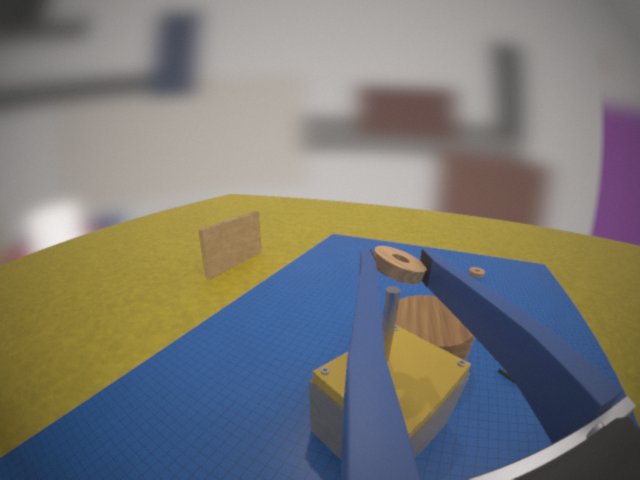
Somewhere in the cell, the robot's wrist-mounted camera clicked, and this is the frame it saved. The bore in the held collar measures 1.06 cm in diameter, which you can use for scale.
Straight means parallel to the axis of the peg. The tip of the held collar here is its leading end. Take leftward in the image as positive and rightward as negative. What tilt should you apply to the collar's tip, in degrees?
-16.0°
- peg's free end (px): [393, 289]
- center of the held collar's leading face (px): [396, 270]
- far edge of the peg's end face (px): [393, 286]
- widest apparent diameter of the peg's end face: 15 px
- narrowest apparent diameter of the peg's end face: 7 px
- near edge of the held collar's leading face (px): [395, 280]
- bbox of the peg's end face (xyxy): [386, 286, 400, 293]
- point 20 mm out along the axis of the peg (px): [397, 257]
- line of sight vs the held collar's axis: 71.0 degrees
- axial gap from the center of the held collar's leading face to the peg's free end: 11.9 mm
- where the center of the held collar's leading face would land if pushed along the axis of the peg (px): [393, 289]
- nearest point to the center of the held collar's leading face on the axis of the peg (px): [395, 270]
